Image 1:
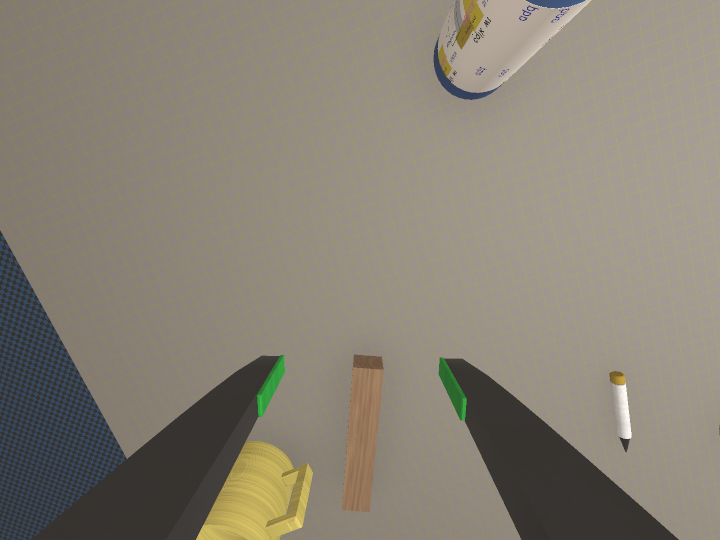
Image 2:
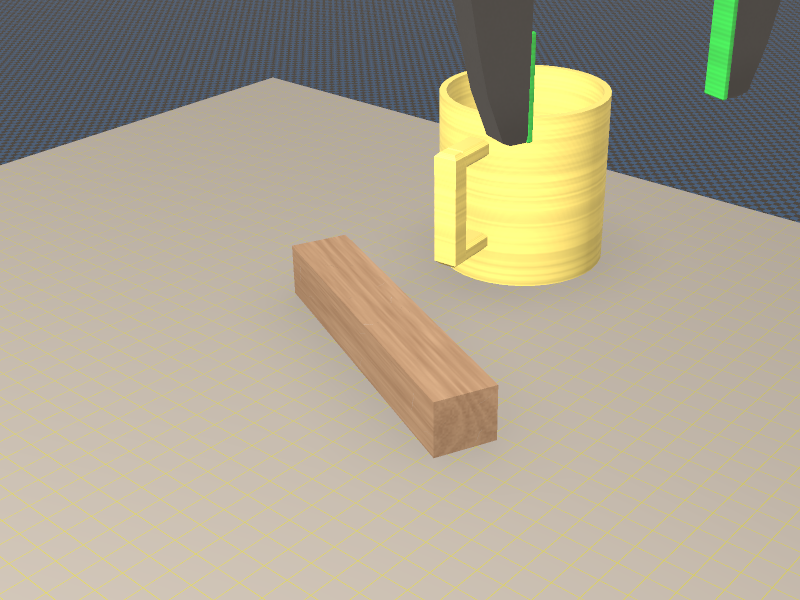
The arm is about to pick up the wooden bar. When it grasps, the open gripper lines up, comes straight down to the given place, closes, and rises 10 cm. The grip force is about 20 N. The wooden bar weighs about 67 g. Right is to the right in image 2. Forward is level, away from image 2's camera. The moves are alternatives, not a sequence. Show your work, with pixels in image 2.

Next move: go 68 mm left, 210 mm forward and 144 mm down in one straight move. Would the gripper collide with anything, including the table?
Path of the gripper's tip: (622, 116) to (395, 256)
Height above the table: 157 mm to 13 mm
After 215 mm, a finger hits the mug at (518, 117).
Answer: Yes

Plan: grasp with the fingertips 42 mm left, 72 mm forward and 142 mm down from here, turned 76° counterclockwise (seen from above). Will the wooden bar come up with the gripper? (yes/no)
Open fingertips: (436, 360) and (485, 450)
Their height above the table: 15 mm
Way in: a finger hits the wooden bar at (426, 338).
Answer: no

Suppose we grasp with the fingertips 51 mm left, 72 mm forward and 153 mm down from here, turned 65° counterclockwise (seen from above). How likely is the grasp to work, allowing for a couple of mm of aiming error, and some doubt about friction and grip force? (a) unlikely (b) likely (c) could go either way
Open fingertips: (430, 381) and (445, 476)
Their height above the table: 4 mm
Way in: a finger hits the wooden bar at (421, 337).
Answer: a

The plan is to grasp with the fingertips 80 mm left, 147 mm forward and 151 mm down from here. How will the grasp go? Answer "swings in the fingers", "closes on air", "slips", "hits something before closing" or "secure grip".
Open fingertips: (300, 349) and (432, 312)
Their height above the table: 6 mm
Way in: clear.
The fingers overlap it by 20 mm from their tips.
Width at the pads: 27 mm
Once gripped, the pads press on it head-on.
Weight: about 67 g
Center of mass: (384, 333), 17 mm horizontally from the middle of where it's gripped
The pads can hold that.
Answer: secure grip

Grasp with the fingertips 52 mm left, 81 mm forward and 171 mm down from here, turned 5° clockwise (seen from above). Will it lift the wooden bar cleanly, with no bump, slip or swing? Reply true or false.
Open fingertips: (358, 469) and (505, 430)
Their height above the table: -14 mm
Way in: a finger hits the table at (350, 437).
Answer: false
